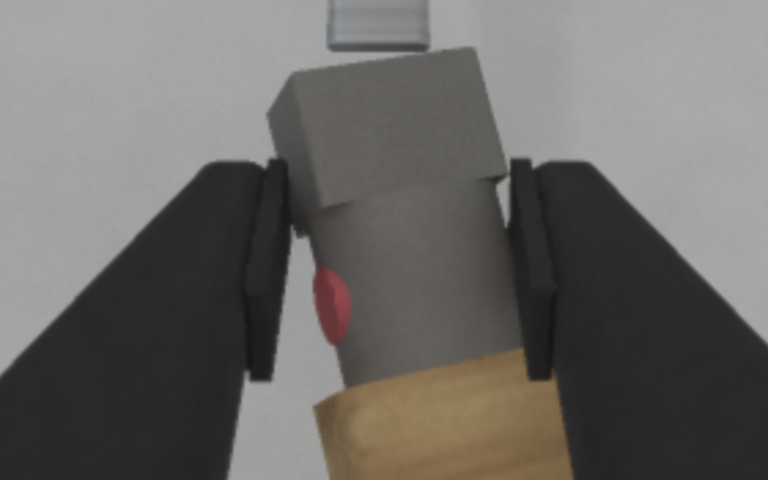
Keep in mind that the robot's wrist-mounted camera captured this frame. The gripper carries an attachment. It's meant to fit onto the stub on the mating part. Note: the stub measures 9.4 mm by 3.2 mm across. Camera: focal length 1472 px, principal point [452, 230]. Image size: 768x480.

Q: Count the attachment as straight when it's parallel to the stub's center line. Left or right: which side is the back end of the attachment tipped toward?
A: Right
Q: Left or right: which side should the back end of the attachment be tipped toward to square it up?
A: Left
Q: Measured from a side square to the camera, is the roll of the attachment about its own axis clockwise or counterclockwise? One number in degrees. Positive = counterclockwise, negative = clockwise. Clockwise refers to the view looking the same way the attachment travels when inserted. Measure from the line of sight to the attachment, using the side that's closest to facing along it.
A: -19.3
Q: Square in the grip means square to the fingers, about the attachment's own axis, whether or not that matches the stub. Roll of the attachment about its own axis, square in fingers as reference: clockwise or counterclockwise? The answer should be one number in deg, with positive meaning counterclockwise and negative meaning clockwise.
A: -16.5
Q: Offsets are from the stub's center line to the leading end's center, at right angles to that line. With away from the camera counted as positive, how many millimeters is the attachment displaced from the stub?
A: 1.6 mm
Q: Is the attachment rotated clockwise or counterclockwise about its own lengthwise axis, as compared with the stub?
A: Clockwise
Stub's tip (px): [378, 47]
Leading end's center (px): [368, 79]
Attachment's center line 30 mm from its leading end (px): [449, 396]
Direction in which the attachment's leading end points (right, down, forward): [-0.25, -0.95, 0.17]
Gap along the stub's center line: 0.0025 m
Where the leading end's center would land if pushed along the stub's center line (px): [368, 52]
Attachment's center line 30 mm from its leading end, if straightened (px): [368, 407]
